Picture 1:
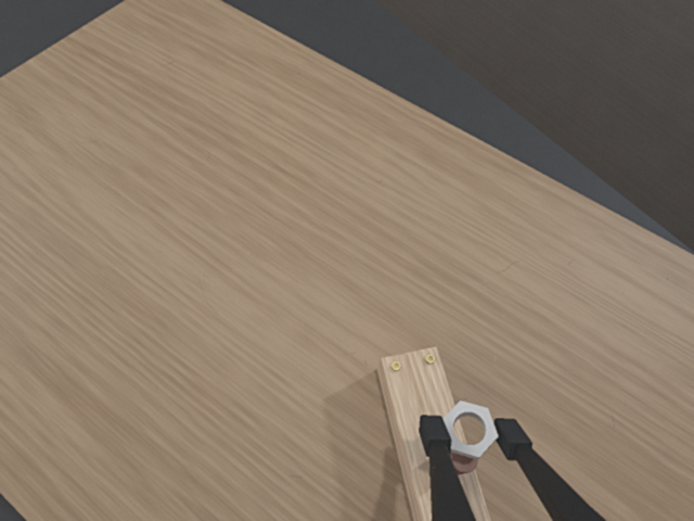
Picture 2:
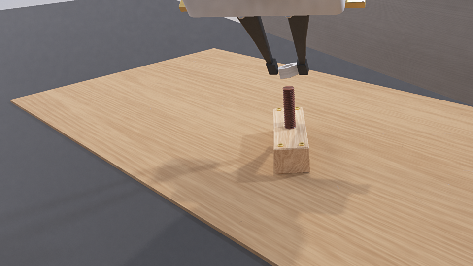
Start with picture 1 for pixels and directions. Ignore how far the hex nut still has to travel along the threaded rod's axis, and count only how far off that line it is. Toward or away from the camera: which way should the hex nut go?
Toward the camera
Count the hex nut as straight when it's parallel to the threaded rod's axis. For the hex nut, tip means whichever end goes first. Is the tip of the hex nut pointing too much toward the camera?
No
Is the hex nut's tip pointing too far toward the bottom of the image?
Yes
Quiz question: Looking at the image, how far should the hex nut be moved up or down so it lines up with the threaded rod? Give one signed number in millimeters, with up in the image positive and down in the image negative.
-7 mm
